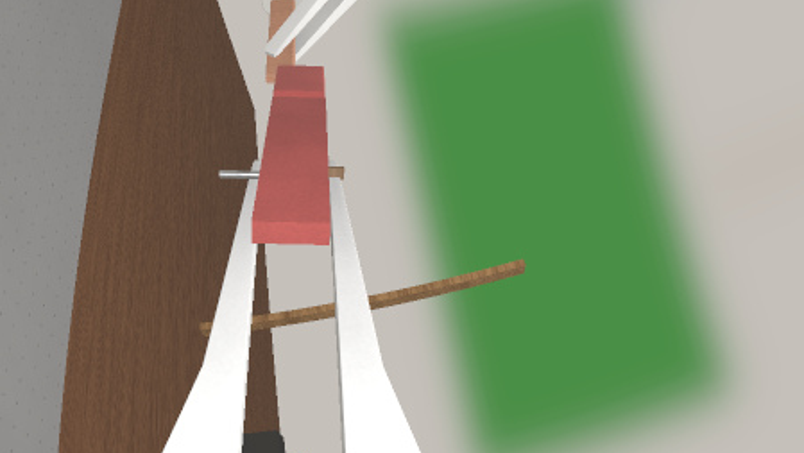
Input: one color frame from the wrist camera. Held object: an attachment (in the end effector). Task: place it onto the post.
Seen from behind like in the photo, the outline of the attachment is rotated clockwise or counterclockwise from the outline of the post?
clockwise

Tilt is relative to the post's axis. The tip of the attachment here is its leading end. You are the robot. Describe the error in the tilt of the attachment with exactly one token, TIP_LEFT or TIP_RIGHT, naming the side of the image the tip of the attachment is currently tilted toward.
TIP_RIGHT

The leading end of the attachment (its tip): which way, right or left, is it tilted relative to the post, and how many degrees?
Right, 2°

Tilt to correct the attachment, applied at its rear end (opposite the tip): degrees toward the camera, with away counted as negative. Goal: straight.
-15°

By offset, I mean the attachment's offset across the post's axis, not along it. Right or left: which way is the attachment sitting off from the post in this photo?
right

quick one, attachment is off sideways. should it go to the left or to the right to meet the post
to the left
